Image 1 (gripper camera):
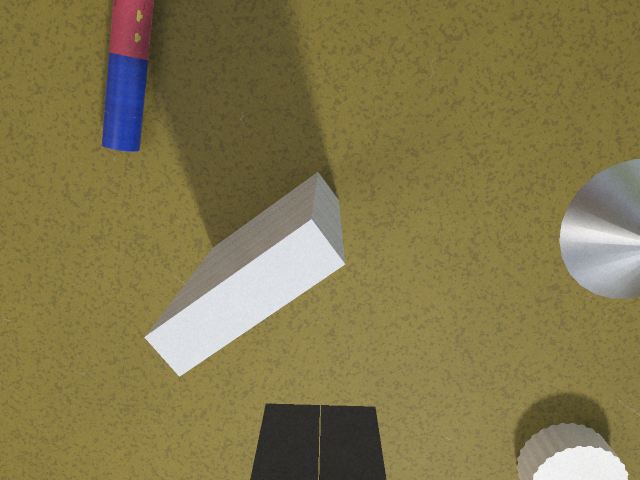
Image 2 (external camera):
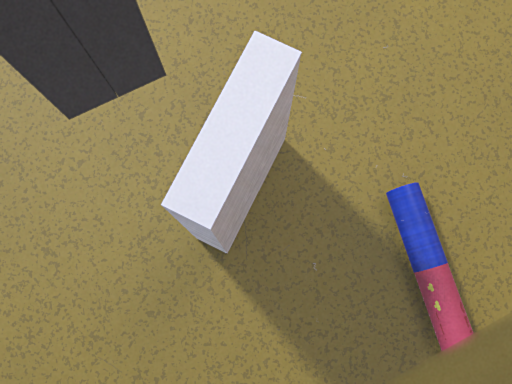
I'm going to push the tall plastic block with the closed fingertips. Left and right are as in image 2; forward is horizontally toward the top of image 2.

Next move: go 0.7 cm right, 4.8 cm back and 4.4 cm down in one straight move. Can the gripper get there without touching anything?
Yes.
